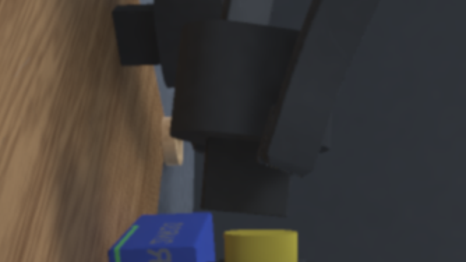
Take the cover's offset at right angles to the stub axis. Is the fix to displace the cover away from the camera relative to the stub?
No
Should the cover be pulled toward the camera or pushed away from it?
pulled
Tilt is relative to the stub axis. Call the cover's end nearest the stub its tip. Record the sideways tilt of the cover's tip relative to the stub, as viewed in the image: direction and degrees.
Left, 6°
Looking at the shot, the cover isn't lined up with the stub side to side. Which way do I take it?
Right
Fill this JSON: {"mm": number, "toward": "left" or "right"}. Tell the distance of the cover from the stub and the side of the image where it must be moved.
{"mm": 4.5, "toward": "right"}
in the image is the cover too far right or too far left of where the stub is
too far left
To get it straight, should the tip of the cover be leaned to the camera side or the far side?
Lean it 10° to the far side.
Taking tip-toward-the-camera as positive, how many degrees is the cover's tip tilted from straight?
10 degrees
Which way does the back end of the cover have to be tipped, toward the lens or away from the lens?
Toward the lens
